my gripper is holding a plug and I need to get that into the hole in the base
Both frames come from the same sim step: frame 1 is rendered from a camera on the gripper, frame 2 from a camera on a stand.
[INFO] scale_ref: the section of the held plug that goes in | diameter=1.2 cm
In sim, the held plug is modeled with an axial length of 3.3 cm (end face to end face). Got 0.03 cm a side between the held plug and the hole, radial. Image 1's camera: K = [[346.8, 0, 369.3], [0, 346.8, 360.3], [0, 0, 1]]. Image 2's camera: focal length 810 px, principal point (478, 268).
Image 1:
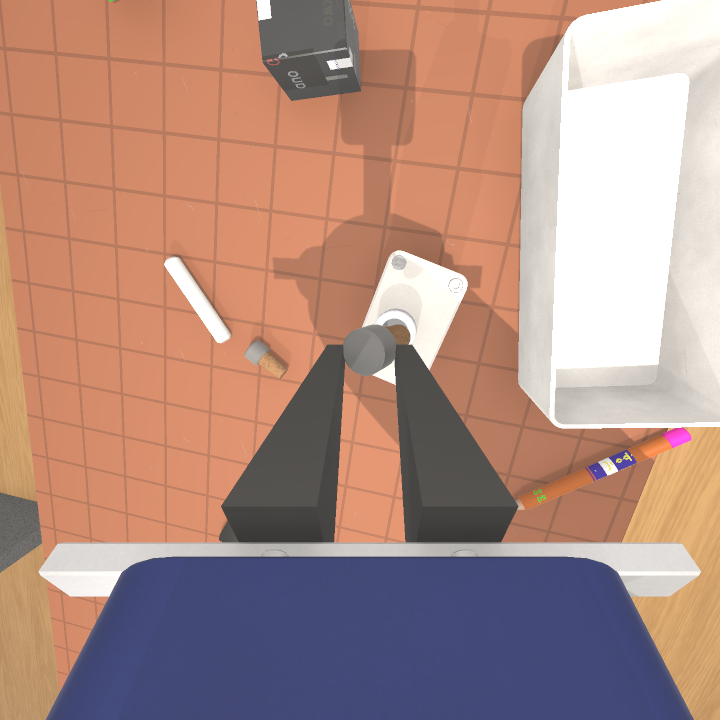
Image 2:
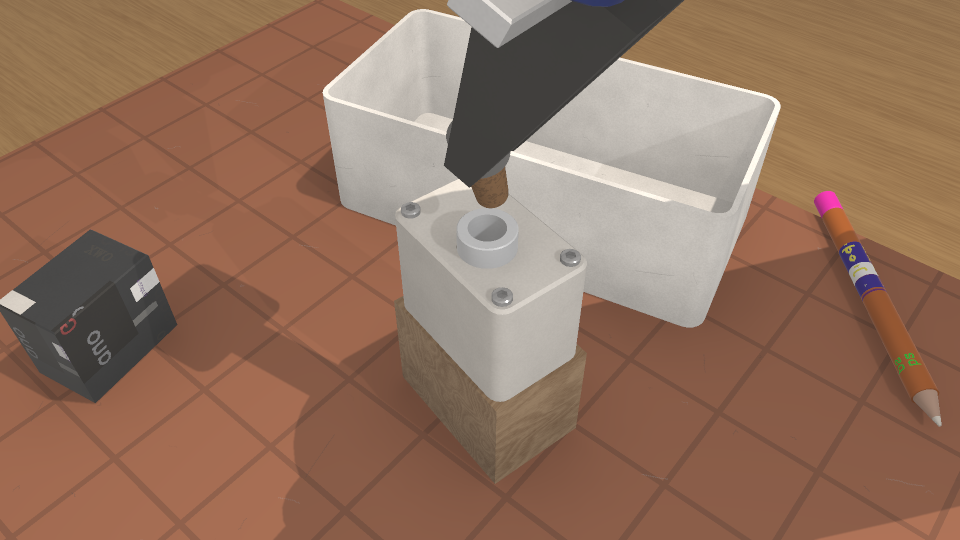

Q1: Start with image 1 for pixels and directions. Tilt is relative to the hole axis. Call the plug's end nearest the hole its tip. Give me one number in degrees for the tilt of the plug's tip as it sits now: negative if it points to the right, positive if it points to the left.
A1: -19°
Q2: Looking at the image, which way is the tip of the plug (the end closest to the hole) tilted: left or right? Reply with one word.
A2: right
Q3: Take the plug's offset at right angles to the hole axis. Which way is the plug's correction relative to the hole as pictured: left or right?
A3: Left
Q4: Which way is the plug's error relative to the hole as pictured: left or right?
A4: Right
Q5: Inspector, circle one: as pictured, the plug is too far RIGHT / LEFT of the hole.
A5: Right
